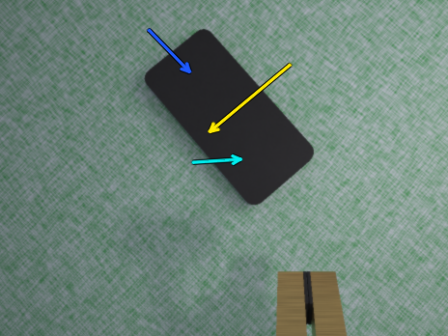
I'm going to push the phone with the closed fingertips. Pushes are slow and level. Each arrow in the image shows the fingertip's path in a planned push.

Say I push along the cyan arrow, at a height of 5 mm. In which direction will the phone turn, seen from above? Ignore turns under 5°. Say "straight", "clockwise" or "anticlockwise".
anticlockwise
